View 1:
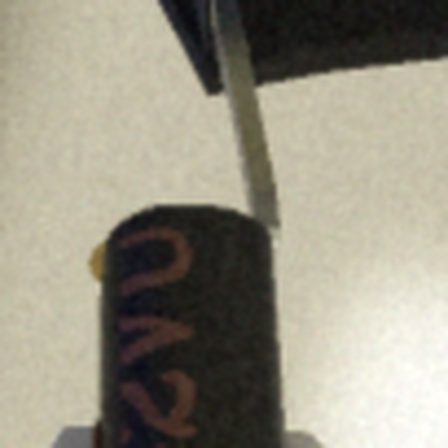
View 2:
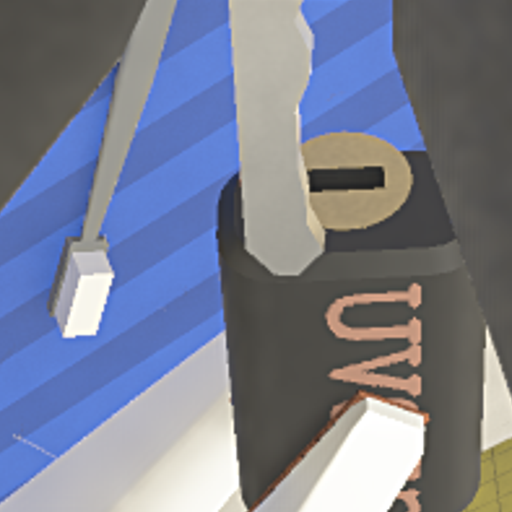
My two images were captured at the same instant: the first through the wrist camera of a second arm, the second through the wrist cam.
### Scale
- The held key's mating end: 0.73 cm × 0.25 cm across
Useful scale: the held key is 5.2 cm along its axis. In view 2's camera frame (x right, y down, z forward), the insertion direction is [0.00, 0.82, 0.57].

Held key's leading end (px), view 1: [268, 234]
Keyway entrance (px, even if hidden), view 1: [153, 264]
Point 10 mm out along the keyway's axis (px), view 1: [151, 185]
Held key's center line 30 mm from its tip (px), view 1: [223, 13]
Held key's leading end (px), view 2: [288, 265]
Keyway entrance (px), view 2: [344, 179]
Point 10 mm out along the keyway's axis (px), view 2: [342, 104]
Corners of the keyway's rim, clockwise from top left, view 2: [304, 169], [383, 166], [385, 188], [304, 192]
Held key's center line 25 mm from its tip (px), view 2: [276, 45]
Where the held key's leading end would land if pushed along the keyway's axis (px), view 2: [288, 267]
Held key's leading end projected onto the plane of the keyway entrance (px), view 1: [268, 236]

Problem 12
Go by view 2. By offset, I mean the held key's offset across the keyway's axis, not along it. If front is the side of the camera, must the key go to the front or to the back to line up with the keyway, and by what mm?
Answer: To the back, 11 mm.

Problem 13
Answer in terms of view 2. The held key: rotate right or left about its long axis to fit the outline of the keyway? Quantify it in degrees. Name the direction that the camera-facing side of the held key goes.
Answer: Right, 6.7 degrees

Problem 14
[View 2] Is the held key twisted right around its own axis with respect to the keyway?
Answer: No

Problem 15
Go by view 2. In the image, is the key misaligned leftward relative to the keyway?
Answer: Yes

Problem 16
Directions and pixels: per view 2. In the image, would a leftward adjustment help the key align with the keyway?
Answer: No

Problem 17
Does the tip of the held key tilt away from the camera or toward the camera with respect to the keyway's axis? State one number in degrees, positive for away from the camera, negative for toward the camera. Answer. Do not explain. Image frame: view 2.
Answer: -5.8

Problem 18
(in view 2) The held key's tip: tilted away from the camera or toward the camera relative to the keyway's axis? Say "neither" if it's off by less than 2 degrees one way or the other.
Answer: Toward
